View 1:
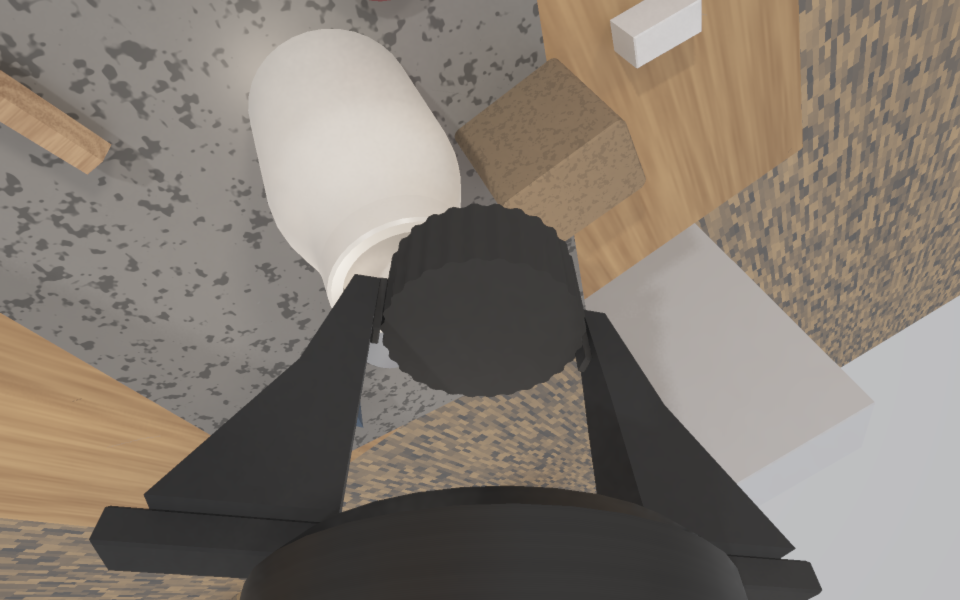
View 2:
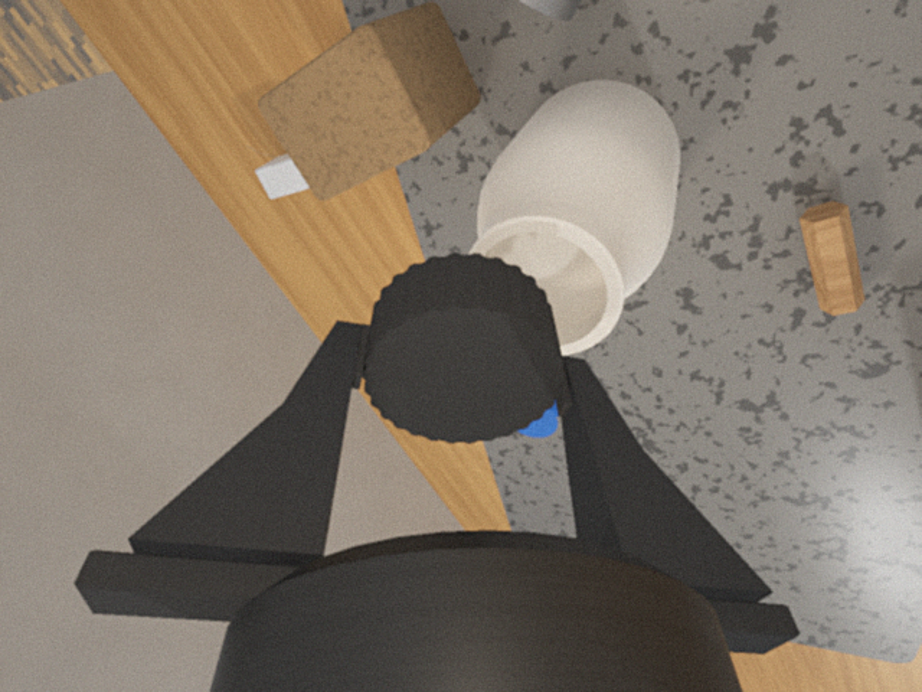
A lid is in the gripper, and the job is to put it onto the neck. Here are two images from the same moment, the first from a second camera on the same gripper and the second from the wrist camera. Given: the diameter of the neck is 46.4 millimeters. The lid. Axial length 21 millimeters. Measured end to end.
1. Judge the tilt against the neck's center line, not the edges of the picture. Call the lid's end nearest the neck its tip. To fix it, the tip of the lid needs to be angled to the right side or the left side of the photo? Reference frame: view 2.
It needs to be angled to the right side.
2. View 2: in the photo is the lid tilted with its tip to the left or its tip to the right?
left
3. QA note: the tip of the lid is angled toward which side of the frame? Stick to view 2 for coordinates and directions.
Left
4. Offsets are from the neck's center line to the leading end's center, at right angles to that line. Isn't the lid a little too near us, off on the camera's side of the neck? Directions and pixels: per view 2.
No
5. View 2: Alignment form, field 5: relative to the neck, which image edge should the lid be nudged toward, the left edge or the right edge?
Right edge
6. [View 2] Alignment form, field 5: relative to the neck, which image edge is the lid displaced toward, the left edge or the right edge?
Left edge
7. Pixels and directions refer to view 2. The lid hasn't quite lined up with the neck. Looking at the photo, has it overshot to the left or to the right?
It has overshot to the left.
